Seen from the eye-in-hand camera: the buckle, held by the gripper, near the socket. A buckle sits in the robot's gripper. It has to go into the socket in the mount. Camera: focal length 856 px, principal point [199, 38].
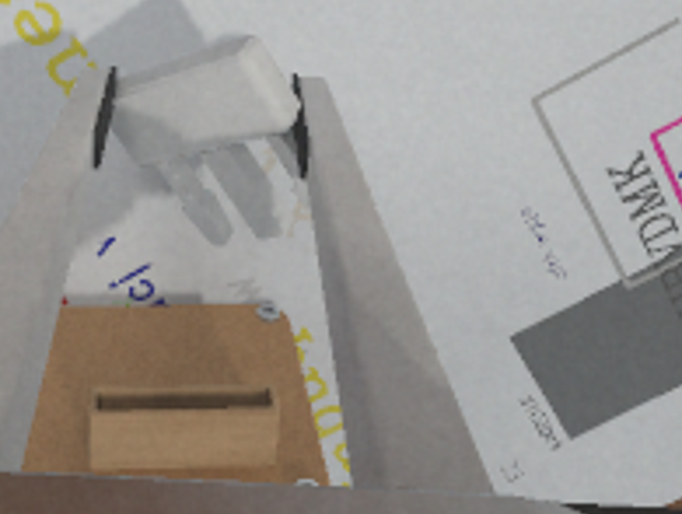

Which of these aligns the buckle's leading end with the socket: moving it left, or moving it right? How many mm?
15.9 mm left
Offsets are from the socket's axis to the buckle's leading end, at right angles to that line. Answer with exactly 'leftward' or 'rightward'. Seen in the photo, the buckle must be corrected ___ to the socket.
leftward
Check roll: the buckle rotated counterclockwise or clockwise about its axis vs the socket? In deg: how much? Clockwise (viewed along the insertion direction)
33.7 deg clockwise
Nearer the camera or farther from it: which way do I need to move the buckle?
Nearer the camera.
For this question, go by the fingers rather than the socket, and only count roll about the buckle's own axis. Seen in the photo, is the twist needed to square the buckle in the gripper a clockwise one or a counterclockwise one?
It's a counterclockwise twist.
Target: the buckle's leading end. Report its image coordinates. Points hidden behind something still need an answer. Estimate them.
[277, 230]
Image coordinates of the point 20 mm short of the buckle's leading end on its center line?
[224, 151]
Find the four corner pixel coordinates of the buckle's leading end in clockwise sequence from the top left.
[222, 230], [348, 211], [340, 230], [212, 247]
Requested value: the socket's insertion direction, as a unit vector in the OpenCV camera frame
[-0.04, 0.94, 0.35]
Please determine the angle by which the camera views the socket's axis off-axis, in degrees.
46.6
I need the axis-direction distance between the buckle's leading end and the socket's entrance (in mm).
34.7
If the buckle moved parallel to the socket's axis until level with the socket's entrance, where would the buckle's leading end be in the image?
[265, 373]
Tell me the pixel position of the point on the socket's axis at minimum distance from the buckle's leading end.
[191, 250]
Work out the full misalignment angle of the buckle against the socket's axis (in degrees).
33.9
